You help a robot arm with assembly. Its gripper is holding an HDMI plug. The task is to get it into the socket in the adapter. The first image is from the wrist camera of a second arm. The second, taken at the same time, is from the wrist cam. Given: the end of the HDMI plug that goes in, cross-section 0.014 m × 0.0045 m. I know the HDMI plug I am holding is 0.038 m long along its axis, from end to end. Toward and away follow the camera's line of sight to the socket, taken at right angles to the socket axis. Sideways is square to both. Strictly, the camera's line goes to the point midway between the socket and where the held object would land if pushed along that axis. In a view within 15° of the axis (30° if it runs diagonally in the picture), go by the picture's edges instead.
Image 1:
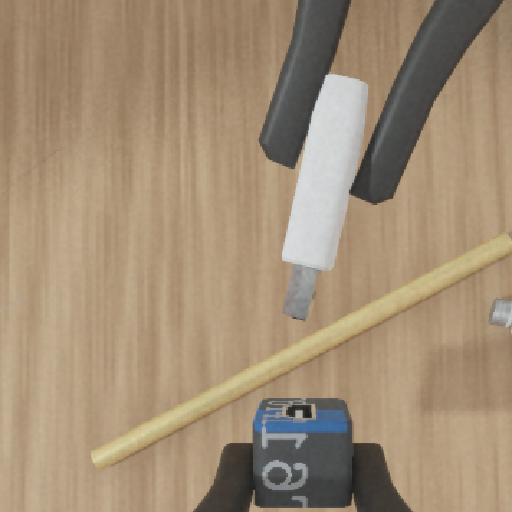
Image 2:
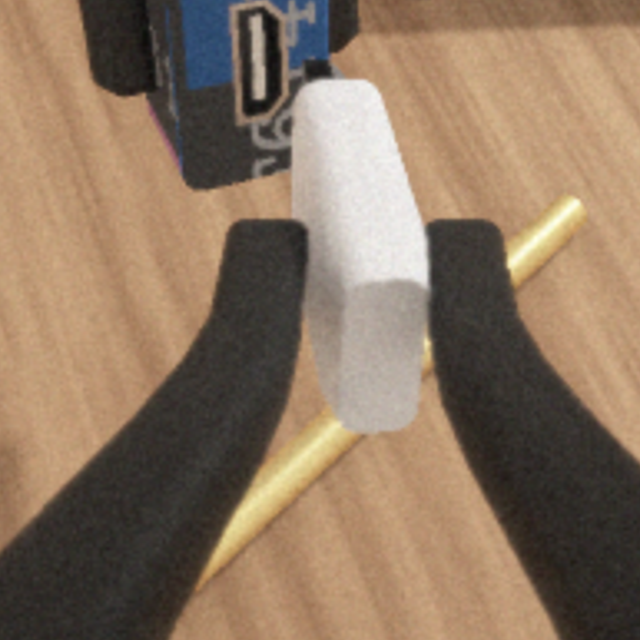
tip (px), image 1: (296, 315)
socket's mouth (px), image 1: (298, 411)
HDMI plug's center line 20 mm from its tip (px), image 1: (322, 202)
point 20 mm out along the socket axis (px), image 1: (298, 306)
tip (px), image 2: (321, 117)
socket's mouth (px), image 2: (260, 61)
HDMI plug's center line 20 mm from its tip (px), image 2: (349, 230)
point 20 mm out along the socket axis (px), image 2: (323, 158)
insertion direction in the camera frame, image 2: [-0.40, -0.58, 0.71]
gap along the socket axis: 18.5 mm
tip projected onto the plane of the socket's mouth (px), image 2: (262, 29)
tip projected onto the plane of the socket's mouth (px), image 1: (296, 415)
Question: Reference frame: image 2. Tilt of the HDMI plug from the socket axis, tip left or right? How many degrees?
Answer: 10° right
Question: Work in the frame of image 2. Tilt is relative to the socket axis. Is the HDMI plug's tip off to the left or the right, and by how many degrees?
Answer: The right, 10°
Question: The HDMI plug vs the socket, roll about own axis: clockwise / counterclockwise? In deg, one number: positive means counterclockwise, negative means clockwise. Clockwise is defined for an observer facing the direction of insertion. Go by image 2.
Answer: -4
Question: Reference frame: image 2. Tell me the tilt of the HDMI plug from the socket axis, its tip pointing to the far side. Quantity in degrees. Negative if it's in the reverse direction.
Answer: 9
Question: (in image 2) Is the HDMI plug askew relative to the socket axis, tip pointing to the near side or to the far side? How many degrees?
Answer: 9° to the far side
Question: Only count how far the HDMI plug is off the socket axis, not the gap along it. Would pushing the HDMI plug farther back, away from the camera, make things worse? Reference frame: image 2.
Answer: No
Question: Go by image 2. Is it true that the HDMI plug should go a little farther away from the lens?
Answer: Yes
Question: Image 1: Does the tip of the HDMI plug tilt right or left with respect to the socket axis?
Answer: left
